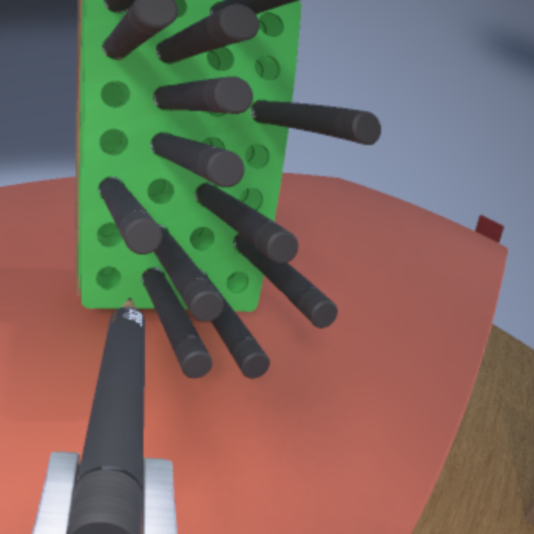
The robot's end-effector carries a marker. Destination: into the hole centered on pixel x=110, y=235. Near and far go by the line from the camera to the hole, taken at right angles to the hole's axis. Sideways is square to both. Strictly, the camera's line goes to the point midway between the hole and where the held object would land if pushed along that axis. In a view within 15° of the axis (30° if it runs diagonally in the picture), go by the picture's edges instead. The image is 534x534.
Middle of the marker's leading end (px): [130, 299]
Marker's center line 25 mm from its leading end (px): [128, 318]
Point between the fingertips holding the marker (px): [111, 461]
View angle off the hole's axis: 17°
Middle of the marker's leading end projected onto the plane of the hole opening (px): [112, 252]
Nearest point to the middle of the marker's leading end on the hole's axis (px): [127, 276]
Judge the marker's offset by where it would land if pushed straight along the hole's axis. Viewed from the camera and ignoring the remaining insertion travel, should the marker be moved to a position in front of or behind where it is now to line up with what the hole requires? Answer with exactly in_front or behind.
in_front
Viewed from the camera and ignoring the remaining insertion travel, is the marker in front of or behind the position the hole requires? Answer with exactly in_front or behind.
behind
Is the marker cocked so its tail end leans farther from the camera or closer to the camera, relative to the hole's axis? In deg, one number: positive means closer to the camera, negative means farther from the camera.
9
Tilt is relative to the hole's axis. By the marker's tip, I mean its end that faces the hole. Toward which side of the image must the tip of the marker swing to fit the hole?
Left
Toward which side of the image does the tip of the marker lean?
Right
